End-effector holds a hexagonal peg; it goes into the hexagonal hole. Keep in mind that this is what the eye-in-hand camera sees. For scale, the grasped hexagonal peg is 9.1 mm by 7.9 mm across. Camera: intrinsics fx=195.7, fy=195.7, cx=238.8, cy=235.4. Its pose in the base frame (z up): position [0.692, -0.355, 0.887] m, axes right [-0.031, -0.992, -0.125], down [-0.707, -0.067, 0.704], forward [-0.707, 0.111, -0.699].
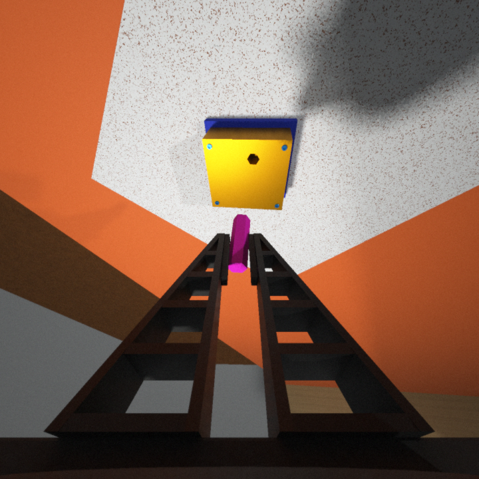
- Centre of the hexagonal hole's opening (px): (253, 159)
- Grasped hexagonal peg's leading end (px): (241, 219)
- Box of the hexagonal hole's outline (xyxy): [247, 153, 259, 164]
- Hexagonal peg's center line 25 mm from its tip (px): (237, 258)
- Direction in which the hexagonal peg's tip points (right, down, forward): [0.08, -0.76, 0.65]
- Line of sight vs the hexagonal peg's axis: 45°
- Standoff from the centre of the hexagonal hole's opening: 82 mm
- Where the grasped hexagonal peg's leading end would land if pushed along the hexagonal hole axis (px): (253, 155)
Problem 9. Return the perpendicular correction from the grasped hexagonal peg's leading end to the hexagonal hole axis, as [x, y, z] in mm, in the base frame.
[-2.9, 0.0, 0.0]
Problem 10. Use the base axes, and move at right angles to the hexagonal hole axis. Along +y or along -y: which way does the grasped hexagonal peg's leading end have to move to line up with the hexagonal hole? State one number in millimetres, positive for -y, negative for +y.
0
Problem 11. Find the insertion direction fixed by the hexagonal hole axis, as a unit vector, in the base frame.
[0.00, 0.00, -1.00]
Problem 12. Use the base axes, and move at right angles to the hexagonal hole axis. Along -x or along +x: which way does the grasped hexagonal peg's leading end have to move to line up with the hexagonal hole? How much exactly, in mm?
-x, 3 mm
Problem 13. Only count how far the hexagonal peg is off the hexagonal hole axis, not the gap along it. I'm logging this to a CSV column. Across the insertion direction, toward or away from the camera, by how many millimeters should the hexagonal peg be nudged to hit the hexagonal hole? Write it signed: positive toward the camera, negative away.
-3
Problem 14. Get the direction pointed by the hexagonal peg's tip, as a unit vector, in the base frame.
[0.07, 0.04, -1.00]
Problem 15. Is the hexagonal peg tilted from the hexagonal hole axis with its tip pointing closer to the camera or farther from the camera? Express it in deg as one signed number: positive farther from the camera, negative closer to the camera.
-4
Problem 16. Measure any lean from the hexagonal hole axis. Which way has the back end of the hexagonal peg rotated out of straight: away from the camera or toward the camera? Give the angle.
Away from the camera, 4°
